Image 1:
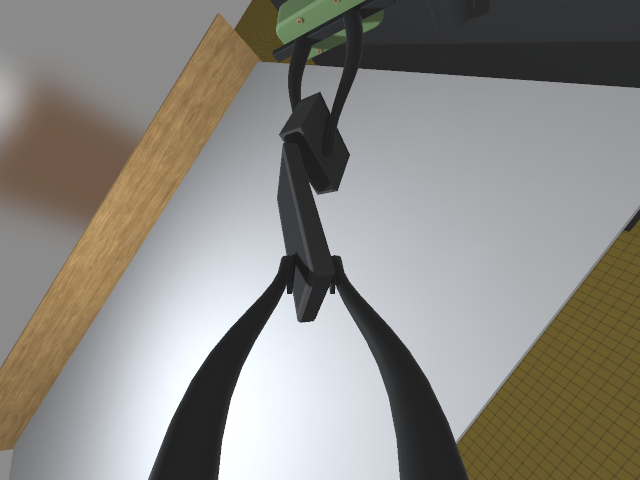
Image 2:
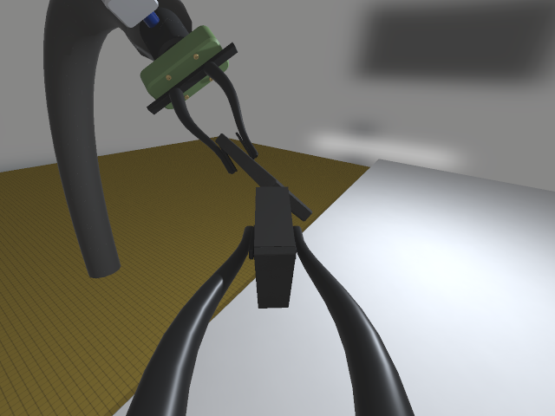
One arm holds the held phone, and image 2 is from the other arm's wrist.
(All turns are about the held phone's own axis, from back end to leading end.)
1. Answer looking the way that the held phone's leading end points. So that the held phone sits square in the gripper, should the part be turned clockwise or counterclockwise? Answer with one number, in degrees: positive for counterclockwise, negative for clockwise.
11

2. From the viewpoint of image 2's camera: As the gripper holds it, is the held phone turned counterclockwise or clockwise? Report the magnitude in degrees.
counterclockwise, 11°

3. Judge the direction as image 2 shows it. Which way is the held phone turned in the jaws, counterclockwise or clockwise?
counterclockwise

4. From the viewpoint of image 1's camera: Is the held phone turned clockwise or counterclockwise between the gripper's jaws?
clockwise
